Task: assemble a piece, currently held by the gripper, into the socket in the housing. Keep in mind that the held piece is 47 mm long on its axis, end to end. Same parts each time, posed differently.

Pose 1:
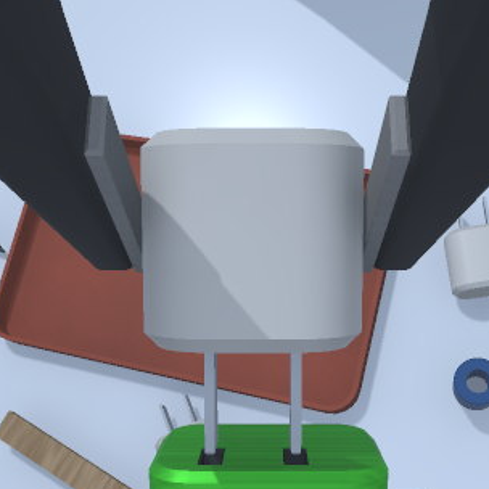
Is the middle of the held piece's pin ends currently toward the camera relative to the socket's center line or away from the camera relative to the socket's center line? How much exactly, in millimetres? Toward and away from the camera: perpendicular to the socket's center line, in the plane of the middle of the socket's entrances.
0 mm
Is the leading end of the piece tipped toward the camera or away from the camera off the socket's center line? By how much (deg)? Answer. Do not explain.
0°
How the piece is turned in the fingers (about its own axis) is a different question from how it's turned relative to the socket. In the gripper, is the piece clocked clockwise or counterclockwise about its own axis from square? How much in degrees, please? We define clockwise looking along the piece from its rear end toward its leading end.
0°

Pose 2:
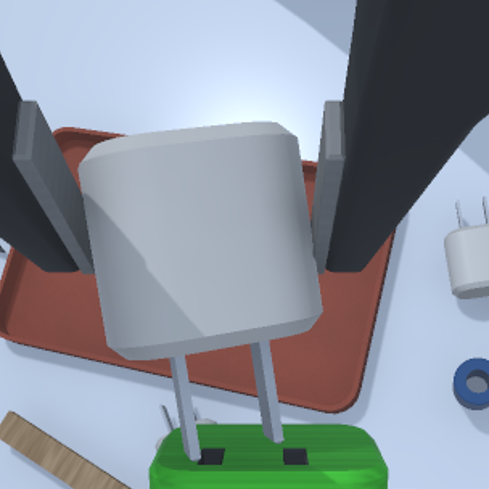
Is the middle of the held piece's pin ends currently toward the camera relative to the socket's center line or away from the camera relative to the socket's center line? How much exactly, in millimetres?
0 mm
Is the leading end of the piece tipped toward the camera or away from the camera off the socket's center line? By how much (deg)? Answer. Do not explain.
toward, 2°
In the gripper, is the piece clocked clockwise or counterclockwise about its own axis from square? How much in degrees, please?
counterclockwise, 15°

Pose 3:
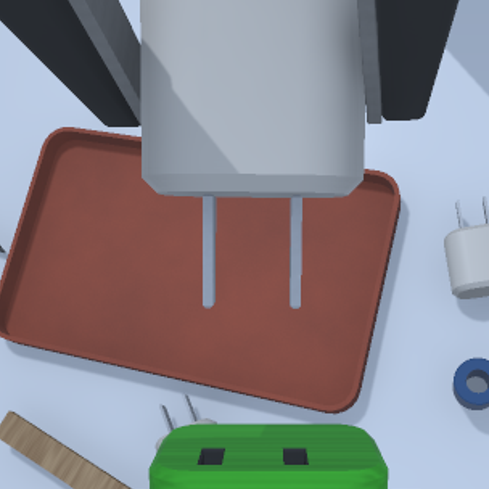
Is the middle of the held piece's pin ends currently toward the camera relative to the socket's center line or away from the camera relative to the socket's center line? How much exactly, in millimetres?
0 mm
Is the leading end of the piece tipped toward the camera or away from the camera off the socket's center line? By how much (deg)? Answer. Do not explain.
0°
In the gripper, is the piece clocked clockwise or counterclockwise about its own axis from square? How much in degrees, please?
counterclockwise, 10°
